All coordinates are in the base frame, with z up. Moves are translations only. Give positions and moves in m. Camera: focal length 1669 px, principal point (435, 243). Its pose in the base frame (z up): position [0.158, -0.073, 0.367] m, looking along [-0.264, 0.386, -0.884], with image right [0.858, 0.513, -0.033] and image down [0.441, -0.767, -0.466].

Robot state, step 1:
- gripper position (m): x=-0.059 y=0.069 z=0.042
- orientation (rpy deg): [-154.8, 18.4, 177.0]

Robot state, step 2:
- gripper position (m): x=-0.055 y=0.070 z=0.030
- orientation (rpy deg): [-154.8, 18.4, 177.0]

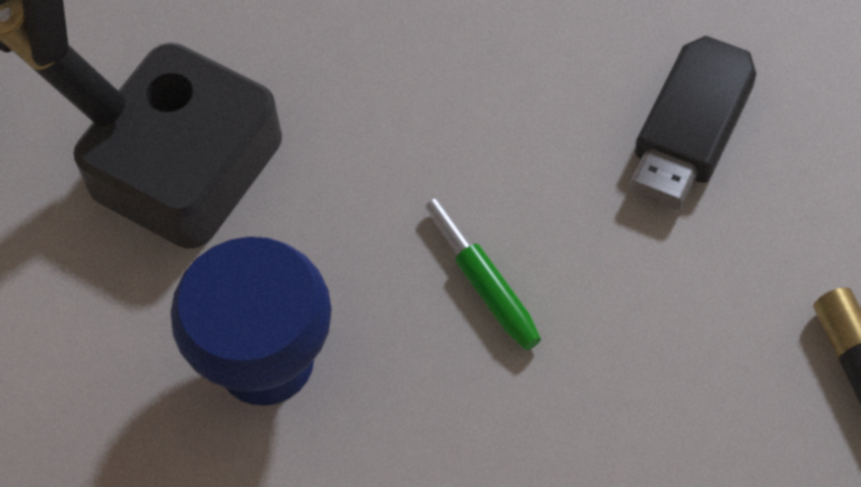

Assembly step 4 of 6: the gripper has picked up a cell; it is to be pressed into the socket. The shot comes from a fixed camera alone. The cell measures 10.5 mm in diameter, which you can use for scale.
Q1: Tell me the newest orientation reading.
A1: [-154.8, 18.4, 177.0]

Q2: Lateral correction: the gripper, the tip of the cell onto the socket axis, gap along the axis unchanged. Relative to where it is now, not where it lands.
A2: x=0.010 y=0.013 z=0.000
